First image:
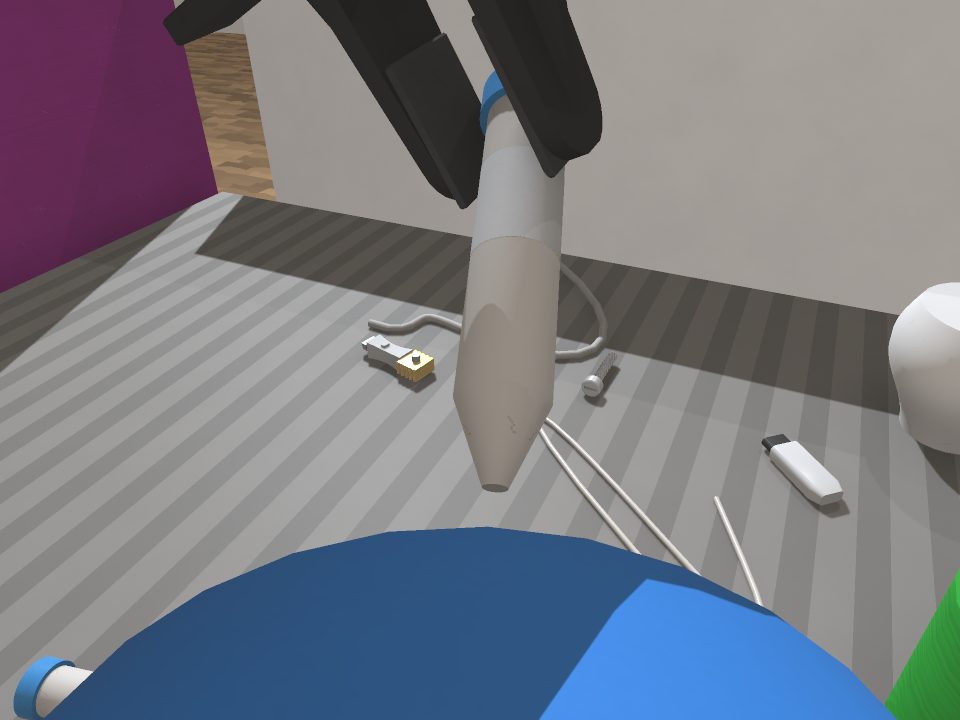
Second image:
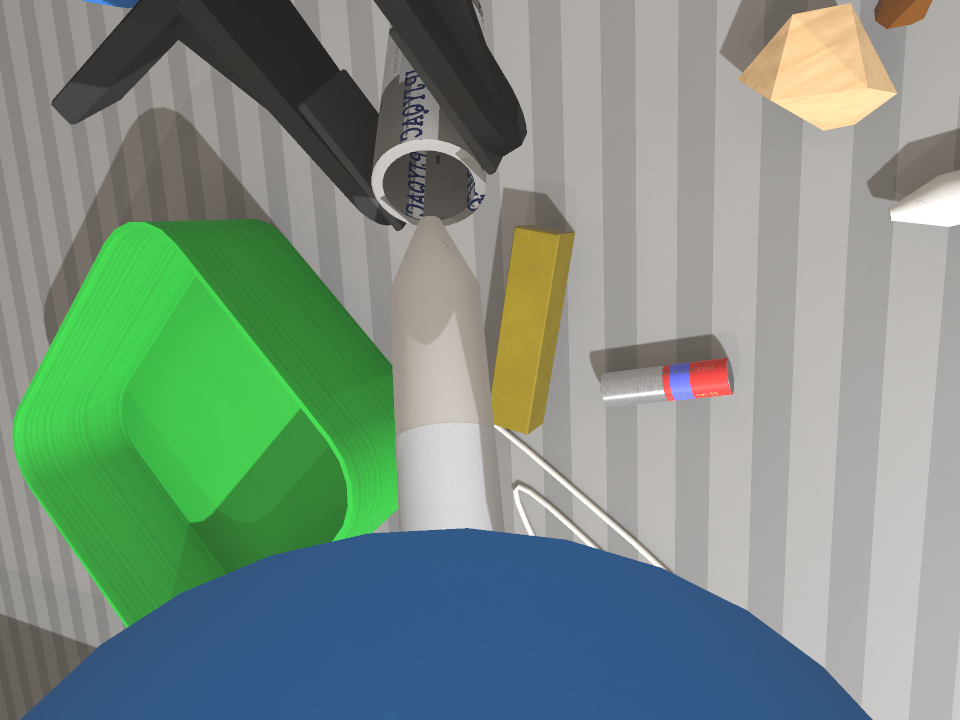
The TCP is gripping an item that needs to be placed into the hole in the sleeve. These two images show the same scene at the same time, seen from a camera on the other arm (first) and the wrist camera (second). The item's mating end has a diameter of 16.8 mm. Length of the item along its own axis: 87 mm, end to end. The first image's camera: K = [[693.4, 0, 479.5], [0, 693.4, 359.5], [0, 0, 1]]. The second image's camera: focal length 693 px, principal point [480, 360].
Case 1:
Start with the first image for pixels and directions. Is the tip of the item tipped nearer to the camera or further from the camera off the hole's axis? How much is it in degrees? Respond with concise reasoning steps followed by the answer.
Tip at [495, 488]
50 mm back along its center line: [517, 235]
If it were straight, that would be at [502, 201]
The difference has a component of 27.0 px further from the camera
At about 2.56 px/mm, that's 27.0 / 2.56 = 10.5 mm
Its rear end leans asin(10.5 / 50) = 12° that way, so its tip points nearer to the camera
=> nearer, 12°

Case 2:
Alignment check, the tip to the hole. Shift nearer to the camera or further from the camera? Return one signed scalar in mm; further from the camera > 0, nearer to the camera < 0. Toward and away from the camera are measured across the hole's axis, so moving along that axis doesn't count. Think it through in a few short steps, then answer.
The first image: tip at [495, 488], hole at [487, 536]
The second image: tip at [429, 221], hole at [429, 187]
Let g be the gap along the axis, d the offset away from the first image's camera, and s the offset to the right in the first image
s ≈ 1.0 mm
In the first image it looks 7.4 mm out along the axis: 1.0 g - 0.03 d = 7.4
In the second image it looks 0.5 mm across the axis (right is positive): 0.69 d - 0.72 s = 0.5
Solving: g = 7.5 mm, d = 1.8 mm
=> -1.8

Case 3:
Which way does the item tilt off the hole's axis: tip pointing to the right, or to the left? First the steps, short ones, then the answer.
Tip at [495, 488]
50 mm back along its center line: [517, 235]
If it were straight, that would be at [502, 201]
The difference has a component of 16.2 px to the right
At about 5.45 px/mm, that's 16.2 / 5.45 = 3.0 mm
Its rear end leans asin(3.0 / 50) = 3° that way, so its tip points to the left
=> left
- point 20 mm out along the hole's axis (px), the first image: [491, 407]
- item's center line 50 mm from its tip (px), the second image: [448, 477]
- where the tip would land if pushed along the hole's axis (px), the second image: [431, 195]
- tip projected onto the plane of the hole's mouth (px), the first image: [493, 537]
